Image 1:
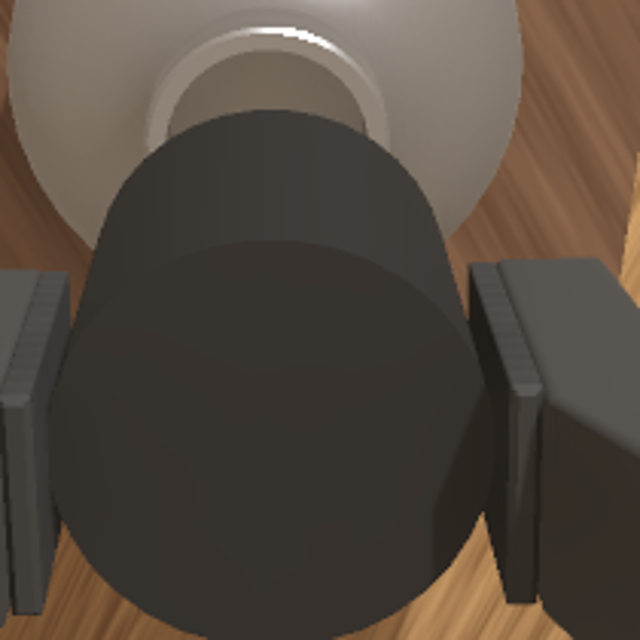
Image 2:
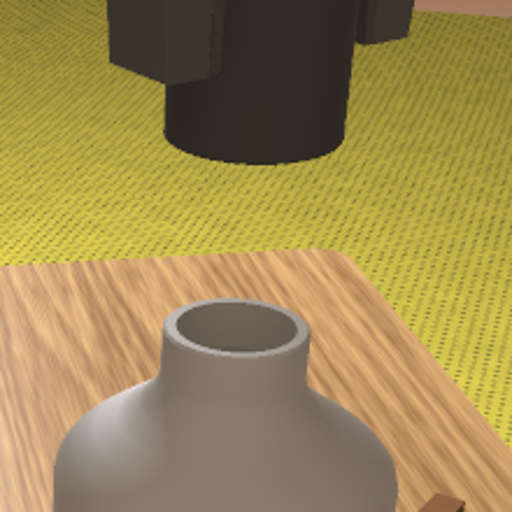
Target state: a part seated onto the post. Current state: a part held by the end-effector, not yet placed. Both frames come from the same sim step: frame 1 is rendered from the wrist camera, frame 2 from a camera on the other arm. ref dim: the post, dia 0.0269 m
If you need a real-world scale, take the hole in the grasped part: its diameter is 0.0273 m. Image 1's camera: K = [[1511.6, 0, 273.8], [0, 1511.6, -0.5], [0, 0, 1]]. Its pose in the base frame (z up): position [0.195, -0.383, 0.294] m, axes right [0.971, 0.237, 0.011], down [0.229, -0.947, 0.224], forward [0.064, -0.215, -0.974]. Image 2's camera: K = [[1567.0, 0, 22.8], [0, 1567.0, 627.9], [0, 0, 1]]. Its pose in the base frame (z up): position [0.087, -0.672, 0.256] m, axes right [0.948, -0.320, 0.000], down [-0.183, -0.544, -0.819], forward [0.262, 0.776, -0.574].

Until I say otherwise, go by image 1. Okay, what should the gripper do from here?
It's lined up and straight, so push it straight on.
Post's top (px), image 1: (267, 147)
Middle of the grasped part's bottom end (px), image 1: (270, 276)
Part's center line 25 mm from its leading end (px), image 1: (270, 420)
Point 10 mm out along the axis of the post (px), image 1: (267, 179)
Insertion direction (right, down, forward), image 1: [-0.01, -0.22, 0.97]
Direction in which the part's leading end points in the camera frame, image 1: [0.00, -0.22, 0.97]
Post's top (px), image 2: (236, 326)
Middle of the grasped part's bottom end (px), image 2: (252, 135)
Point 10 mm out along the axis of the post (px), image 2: (241, 274)
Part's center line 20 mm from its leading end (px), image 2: (262, 12)
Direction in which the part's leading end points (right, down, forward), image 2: [0.01, 0.82, 0.58]
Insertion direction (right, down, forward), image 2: [0.00, 0.82, 0.57]
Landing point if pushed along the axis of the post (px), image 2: (236, 326)
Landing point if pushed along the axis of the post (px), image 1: (267, 147)
